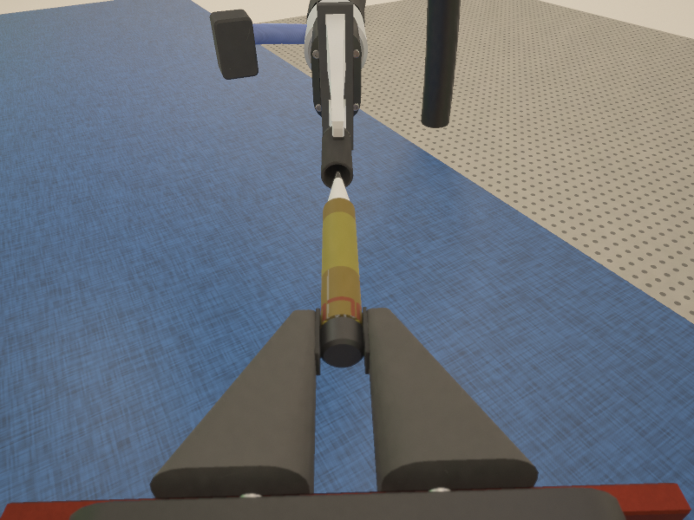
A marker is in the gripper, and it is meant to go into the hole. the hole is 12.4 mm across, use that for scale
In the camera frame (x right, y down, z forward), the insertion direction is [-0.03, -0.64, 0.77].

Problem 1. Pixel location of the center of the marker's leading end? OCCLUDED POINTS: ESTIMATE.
(338, 172)
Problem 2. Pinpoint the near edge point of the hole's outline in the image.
(336, 164)
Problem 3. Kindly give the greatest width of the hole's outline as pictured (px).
27 px
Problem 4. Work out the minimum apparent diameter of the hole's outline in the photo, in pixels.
24 px
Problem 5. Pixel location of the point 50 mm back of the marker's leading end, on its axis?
(339, 247)
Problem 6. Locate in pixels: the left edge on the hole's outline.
(323, 176)
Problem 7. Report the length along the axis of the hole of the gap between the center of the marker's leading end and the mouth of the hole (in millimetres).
16 mm
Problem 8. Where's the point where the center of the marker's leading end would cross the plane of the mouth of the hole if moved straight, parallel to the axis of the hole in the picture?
(337, 154)
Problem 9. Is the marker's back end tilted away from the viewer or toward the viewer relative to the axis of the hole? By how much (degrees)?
0 degrees
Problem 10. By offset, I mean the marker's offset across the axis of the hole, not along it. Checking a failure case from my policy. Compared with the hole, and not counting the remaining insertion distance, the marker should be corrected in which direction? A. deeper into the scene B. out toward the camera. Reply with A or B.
A
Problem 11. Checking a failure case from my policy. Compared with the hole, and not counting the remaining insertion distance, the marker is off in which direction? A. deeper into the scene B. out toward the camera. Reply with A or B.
B
